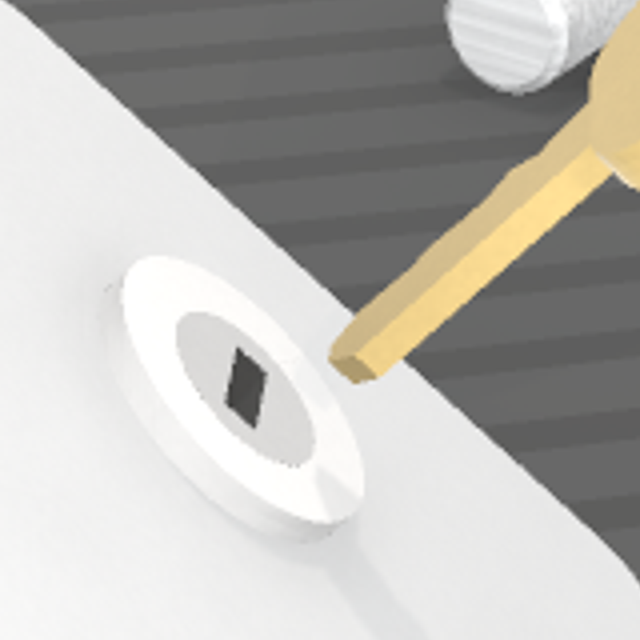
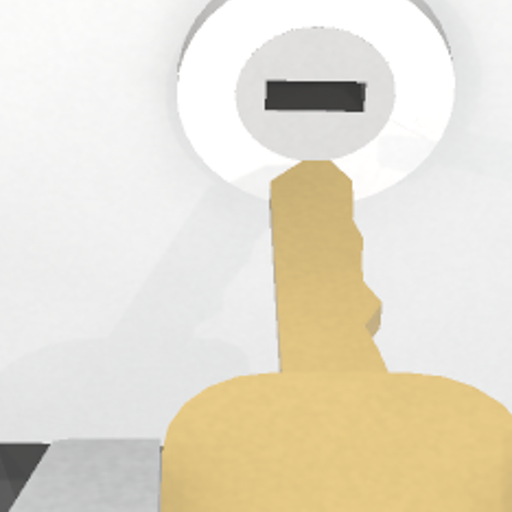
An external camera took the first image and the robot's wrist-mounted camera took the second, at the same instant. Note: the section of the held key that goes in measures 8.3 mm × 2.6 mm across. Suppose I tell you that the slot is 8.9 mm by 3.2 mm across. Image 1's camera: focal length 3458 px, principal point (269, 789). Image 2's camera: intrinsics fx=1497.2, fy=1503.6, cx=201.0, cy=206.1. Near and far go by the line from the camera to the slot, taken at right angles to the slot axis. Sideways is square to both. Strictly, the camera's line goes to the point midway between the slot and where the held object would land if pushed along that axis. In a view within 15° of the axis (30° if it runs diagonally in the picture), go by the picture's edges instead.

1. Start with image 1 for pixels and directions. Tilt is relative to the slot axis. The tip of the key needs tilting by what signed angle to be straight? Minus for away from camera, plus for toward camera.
-1.6°

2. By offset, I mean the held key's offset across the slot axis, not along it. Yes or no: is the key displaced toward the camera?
No

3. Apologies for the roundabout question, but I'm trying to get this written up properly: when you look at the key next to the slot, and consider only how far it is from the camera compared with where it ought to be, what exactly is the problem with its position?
It's too far from the camera

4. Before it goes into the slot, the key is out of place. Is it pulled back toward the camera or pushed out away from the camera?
Pushed out

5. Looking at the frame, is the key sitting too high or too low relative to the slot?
Too low

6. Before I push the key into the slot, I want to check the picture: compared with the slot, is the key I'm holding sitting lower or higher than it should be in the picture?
lower

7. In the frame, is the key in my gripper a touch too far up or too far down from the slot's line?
down
